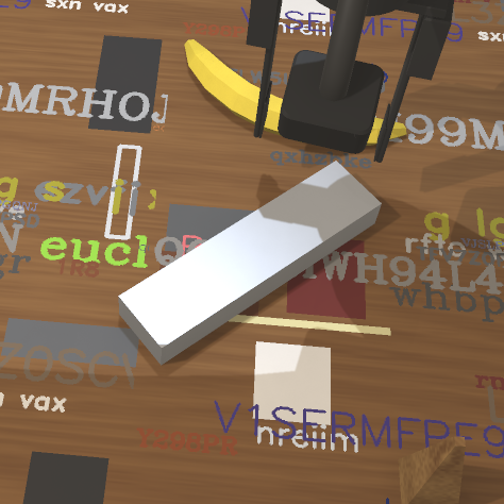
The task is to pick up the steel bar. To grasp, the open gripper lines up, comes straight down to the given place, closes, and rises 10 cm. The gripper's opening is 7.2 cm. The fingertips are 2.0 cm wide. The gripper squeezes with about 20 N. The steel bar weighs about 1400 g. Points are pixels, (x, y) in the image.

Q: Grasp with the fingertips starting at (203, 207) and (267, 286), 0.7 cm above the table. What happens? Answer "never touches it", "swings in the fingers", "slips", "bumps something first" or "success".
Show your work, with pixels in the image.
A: Way in: a finger hits the steel bar at (284, 268).
Answer: bumps something first
